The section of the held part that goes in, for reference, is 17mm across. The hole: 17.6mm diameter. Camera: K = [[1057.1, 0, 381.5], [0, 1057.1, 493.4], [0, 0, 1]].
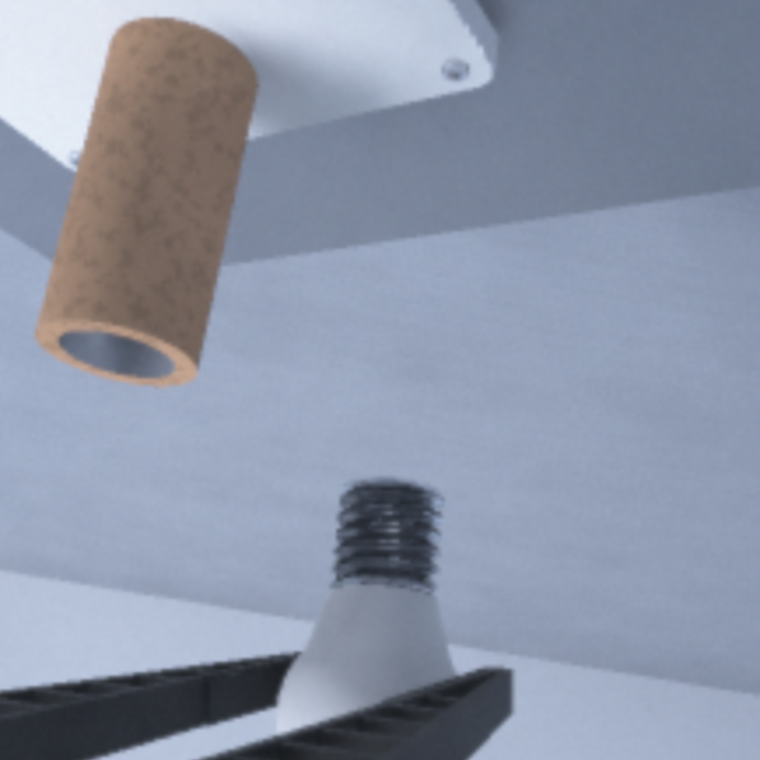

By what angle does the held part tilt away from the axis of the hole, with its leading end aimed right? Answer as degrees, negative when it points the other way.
-3
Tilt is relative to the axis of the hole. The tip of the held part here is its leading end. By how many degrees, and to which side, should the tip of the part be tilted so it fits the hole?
3° to the right
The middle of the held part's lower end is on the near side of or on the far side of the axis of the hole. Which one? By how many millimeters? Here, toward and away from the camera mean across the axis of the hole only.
Far side, 5.6 mm
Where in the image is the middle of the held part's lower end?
(392, 491)
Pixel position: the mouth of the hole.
(117, 355)
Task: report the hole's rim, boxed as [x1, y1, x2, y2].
[58, 330, 175, 378]
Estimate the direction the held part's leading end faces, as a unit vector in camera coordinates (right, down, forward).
[0.09, -0.95, 0.29]
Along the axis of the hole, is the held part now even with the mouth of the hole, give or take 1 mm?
No
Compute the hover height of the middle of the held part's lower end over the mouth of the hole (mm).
11.2 mm
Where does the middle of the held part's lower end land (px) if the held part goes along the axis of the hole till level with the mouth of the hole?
(402, 425)
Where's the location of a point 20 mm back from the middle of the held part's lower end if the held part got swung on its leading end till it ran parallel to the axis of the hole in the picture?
(372, 616)
